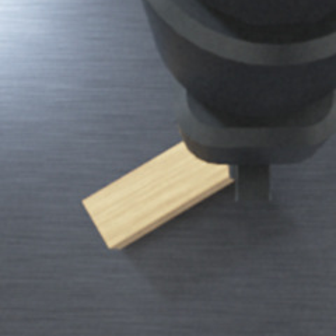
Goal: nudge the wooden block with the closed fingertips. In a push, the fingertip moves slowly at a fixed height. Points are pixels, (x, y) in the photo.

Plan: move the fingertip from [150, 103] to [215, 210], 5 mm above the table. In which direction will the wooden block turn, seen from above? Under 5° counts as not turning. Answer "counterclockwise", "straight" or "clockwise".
clockwise

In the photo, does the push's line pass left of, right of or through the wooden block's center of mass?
Right of it

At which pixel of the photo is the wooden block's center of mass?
[164, 188]

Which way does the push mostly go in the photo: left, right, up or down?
down
